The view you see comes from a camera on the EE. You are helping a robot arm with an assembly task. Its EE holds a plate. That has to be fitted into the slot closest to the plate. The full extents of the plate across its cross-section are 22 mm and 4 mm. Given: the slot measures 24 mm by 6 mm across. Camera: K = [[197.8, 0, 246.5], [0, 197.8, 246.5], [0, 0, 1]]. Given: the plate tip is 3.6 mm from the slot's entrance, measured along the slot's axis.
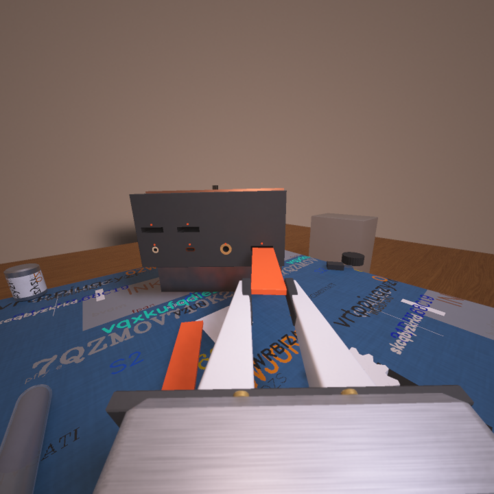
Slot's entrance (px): (261, 248)
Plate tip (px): (262, 249)
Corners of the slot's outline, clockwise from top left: (250, 246), (273, 245), (273, 251), (250, 251)
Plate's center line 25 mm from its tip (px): (263, 257)
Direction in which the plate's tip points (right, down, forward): [0.04, -0.28, 0.96]
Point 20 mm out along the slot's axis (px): (262, 254)
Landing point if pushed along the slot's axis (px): (262, 248)
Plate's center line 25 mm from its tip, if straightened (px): (263, 257)
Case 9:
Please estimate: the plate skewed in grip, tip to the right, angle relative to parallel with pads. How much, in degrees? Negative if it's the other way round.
3.3
